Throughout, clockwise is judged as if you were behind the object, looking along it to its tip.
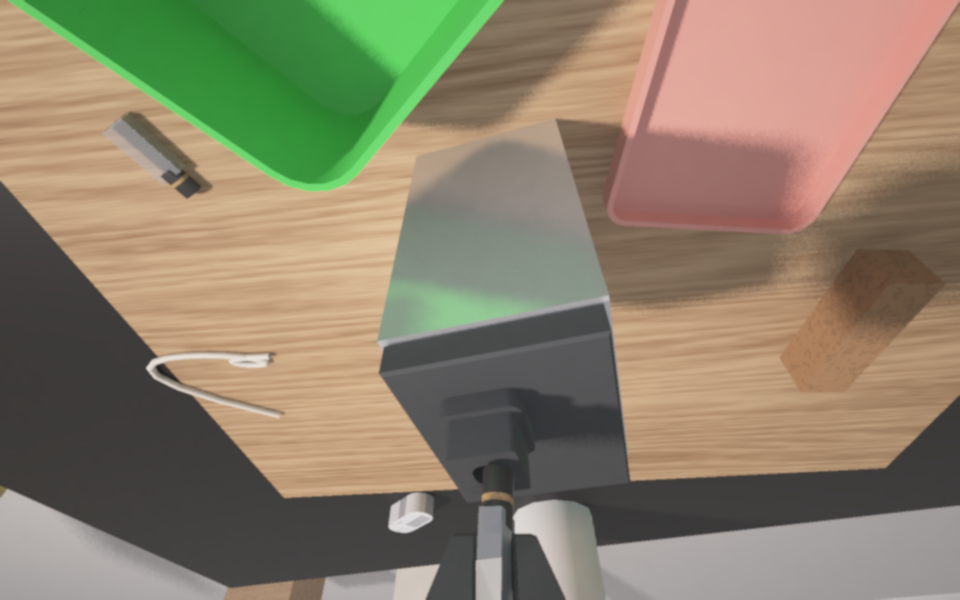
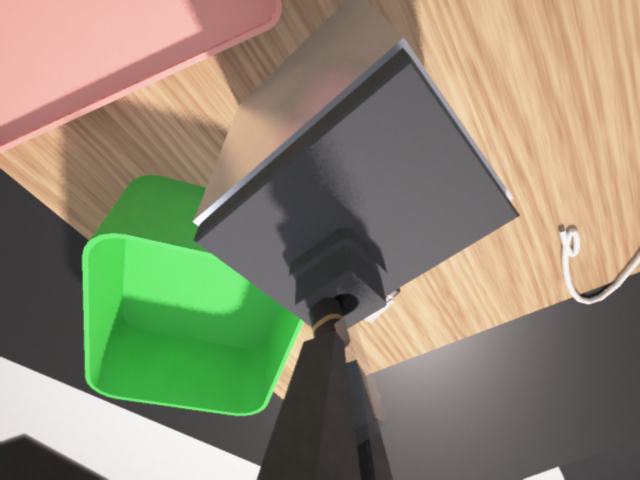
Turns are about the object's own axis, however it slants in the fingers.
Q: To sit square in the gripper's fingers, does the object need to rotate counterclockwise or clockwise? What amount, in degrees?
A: 16.1° clockwise

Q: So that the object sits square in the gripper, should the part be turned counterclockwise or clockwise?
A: clockwise
